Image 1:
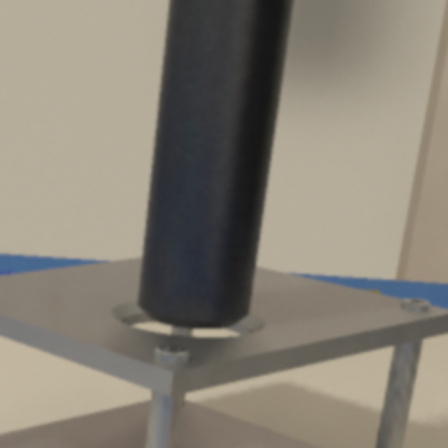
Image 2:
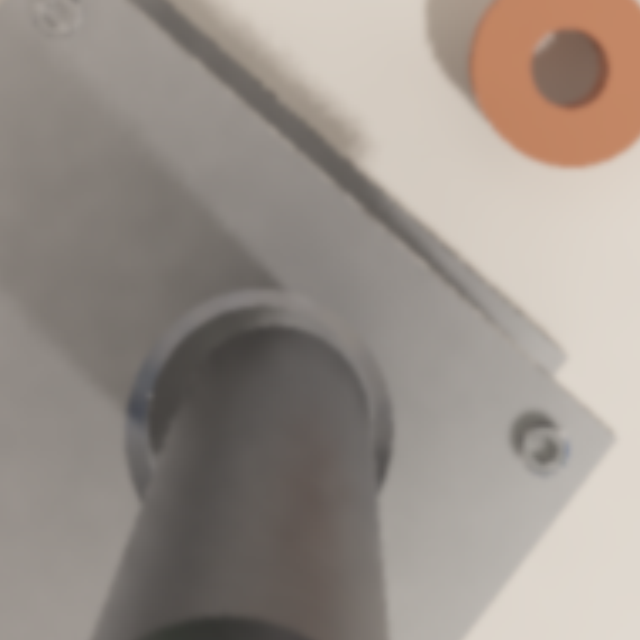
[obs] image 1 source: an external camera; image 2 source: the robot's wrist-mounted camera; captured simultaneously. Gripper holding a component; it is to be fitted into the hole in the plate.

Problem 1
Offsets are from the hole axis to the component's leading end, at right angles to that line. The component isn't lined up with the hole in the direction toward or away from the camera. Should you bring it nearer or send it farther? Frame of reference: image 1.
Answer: Farther
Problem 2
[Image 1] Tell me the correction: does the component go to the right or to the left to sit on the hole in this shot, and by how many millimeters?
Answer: To the left, 1 millimeter
